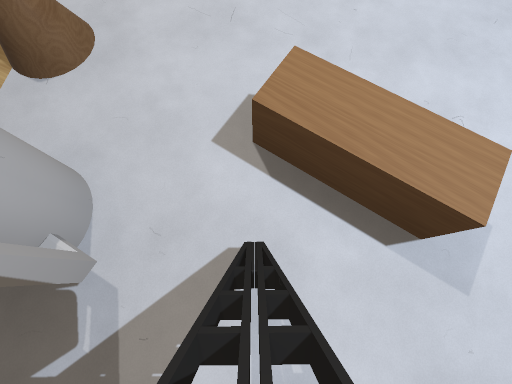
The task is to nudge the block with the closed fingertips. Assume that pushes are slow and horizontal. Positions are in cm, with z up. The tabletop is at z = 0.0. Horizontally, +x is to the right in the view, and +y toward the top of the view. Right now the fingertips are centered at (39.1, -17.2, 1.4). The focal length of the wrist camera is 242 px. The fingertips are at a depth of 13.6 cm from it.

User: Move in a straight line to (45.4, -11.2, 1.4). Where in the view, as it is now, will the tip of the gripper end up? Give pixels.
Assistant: (352, 153)

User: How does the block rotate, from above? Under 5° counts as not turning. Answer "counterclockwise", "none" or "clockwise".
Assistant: none
